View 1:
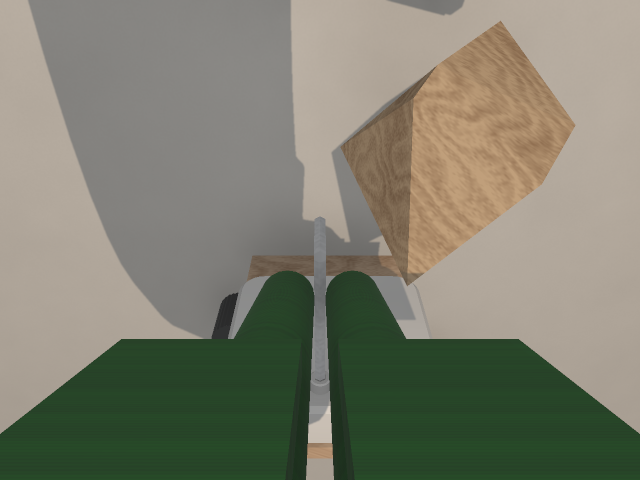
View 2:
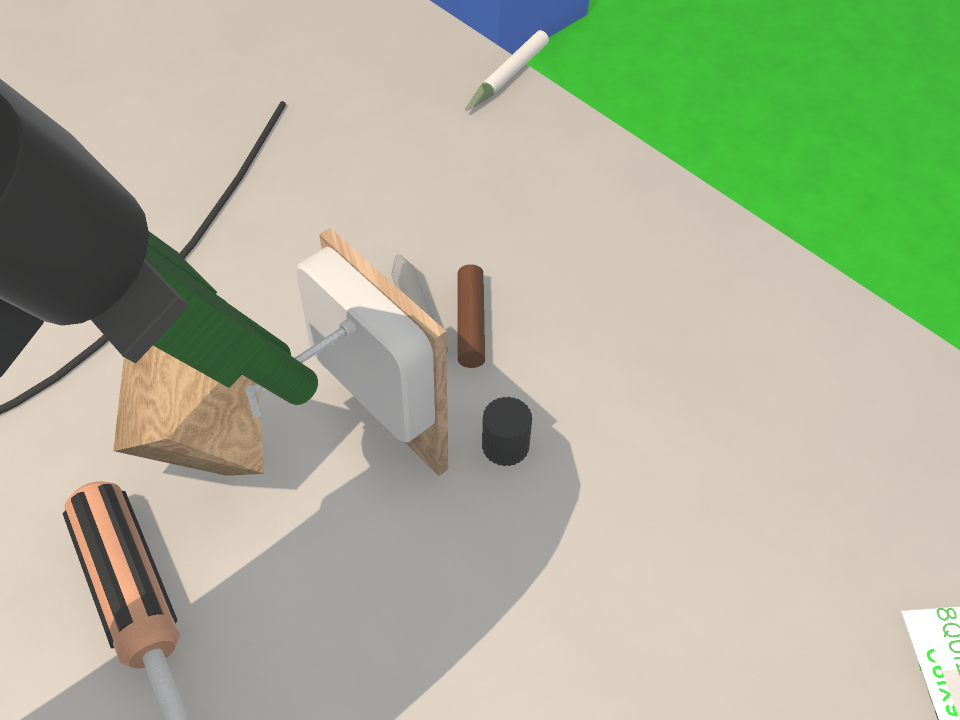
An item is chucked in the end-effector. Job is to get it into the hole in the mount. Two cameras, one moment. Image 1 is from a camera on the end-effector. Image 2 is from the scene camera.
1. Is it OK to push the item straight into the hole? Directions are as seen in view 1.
Yes. It's lined up and straight, so slide it straight in.
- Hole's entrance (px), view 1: x=320, y=377
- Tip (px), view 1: x=319, y=376
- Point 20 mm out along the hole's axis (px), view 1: x=320, y=324
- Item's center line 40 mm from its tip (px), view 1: x=320, y=262
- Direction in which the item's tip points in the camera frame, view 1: [0.00, 0.85, 0.53]
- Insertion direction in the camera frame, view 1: [0.00, 0.85, 0.53]
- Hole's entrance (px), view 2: x=343, y=330
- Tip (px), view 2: x=343, y=331
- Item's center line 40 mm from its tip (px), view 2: x=256, y=387
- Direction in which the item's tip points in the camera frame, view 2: [0.74, -0.53, 0.41]
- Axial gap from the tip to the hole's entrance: 0.2 mm
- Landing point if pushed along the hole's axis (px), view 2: x=343, y=330
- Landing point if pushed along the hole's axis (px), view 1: x=319, y=377
